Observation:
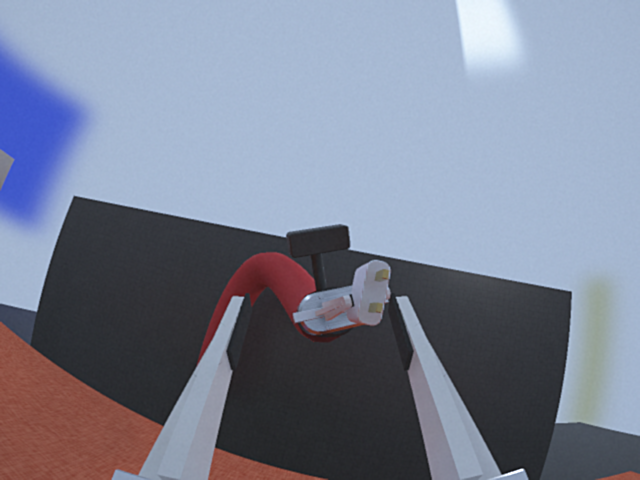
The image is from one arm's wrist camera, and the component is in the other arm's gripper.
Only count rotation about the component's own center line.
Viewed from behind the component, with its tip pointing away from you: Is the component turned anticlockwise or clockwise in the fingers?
Anticlockwise
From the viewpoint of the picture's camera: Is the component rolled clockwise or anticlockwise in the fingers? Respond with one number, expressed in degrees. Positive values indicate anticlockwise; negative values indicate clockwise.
-25
